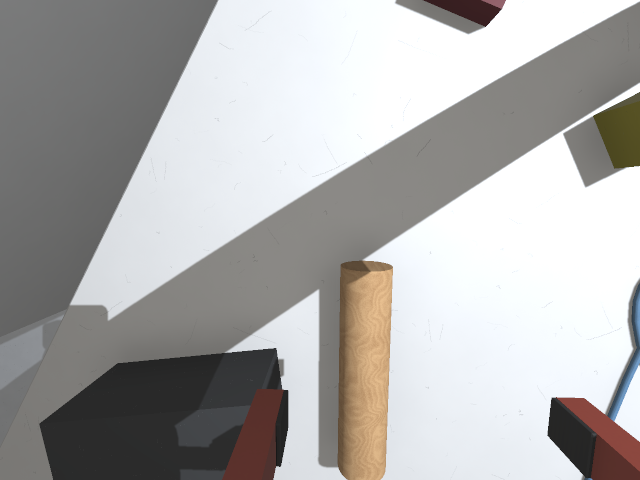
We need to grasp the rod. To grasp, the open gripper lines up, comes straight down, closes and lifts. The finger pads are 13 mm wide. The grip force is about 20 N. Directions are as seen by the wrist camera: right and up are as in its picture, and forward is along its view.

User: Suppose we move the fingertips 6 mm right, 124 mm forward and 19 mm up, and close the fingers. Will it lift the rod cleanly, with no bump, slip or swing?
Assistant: No

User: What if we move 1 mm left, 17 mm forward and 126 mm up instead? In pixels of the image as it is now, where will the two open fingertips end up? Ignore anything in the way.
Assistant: [290, 36] and [512, 34]

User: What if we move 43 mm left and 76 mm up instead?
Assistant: [151, 163] and [407, 164]
